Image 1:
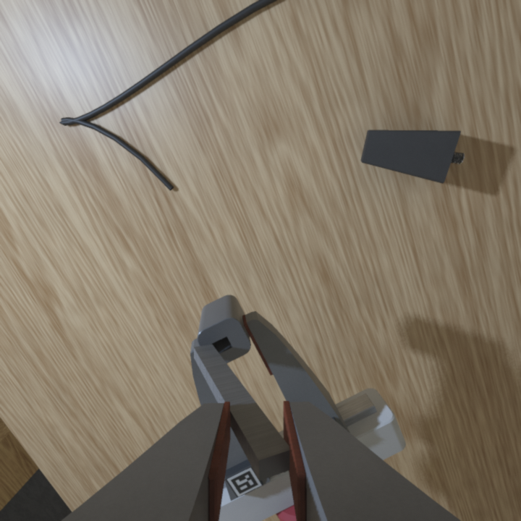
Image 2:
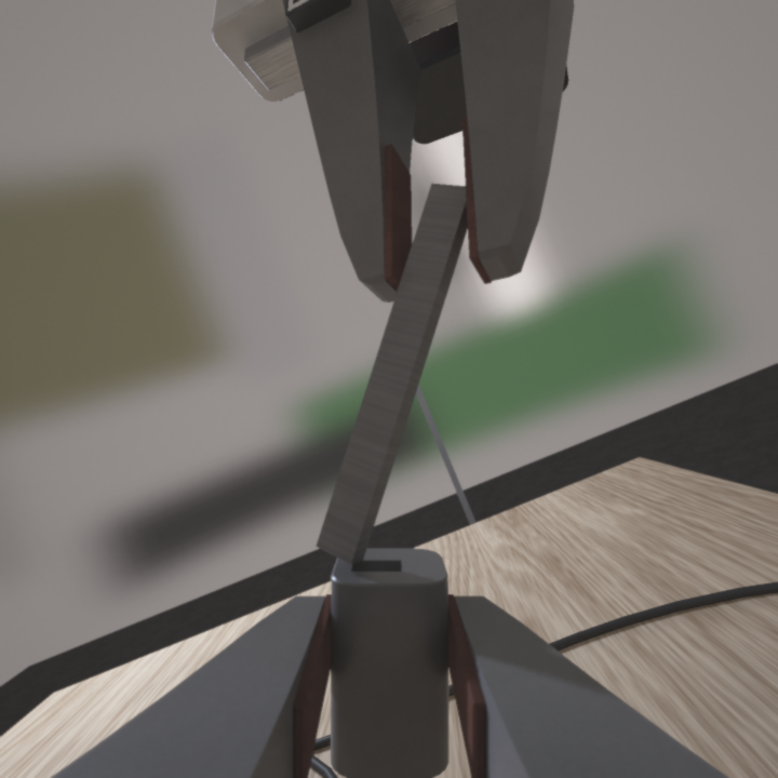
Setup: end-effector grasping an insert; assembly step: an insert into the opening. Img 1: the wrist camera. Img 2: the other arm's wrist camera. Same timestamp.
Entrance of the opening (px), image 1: (220, 346)
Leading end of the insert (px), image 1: (203, 350)
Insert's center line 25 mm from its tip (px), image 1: (215, 370)
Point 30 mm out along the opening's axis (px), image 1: (219, 379)
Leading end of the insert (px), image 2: (339, 553)
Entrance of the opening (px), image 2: (377, 565)
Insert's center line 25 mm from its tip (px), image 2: (372, 448)
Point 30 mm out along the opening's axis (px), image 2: (377, 430)
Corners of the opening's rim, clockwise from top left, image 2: (353, 560), (401, 560), (402, 571), (350, 571)
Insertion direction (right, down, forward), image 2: [0.00, 1.00, -0.04]
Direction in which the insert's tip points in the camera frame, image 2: [-0.30, 0.95, -0.03]
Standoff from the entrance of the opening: 1.9 mm
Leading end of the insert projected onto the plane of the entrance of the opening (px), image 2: (339, 561)
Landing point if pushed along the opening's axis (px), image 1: (203, 349)

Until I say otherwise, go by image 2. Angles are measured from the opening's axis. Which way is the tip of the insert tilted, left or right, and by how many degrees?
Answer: Left, 18 degrees

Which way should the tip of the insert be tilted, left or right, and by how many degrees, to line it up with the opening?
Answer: Right, 18 degrees

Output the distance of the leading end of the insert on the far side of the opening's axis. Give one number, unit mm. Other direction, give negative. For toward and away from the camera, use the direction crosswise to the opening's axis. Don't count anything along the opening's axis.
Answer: 3.4

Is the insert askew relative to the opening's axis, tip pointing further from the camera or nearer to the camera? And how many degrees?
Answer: 2° further

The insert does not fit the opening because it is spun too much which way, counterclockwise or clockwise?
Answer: clockwise

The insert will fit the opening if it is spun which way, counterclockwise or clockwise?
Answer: counterclockwise

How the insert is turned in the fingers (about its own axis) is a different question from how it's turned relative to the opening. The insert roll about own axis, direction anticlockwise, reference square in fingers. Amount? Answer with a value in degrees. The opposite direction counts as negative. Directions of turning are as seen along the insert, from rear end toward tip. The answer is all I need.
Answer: 1
